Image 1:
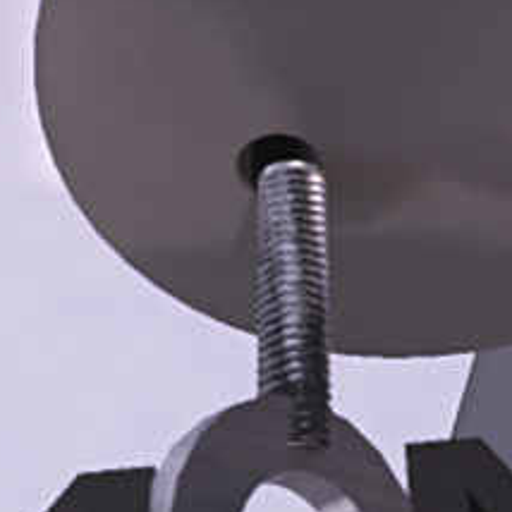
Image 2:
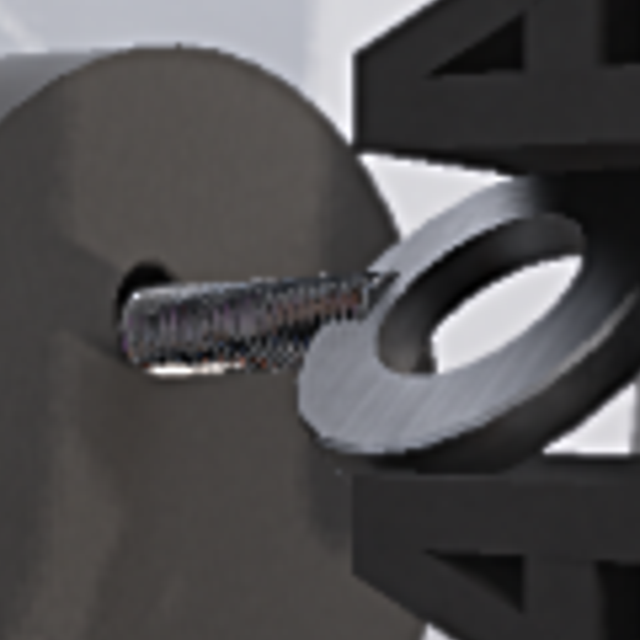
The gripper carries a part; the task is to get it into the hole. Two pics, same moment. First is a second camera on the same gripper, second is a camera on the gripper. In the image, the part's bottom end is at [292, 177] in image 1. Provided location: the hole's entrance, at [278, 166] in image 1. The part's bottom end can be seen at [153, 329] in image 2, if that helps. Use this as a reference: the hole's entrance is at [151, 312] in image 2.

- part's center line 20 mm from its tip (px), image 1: [294, 445]
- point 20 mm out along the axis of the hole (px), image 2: [446, 317]
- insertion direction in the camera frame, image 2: [-0.88, -0.01, 0.47]
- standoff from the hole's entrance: 0.7 mm
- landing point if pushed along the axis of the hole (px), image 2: [144, 329]
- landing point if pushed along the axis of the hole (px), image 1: [292, 171]
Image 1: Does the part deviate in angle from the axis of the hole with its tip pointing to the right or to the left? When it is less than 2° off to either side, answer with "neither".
neither
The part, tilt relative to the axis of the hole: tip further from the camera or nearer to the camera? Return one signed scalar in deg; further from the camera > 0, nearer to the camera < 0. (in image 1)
-15
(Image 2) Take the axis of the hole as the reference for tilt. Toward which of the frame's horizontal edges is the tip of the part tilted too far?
Toward the bottom edge
